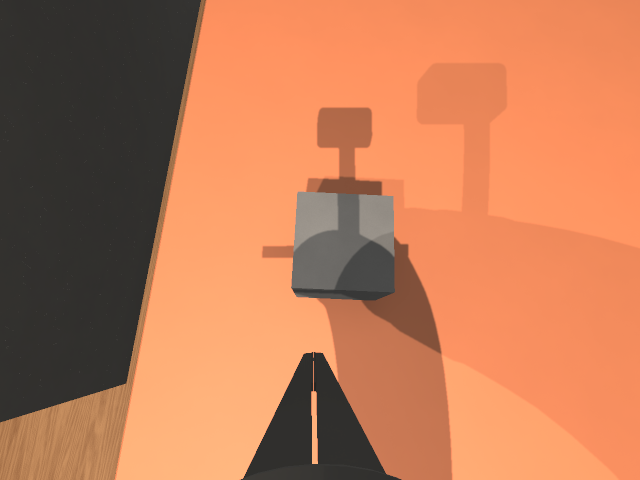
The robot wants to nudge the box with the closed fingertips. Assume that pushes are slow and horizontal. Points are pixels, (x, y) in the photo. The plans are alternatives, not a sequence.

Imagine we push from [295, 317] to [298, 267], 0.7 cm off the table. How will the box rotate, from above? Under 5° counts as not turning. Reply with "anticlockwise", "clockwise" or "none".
clockwise

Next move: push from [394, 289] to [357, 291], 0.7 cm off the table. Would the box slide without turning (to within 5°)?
No.

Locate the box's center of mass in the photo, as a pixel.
[340, 251]
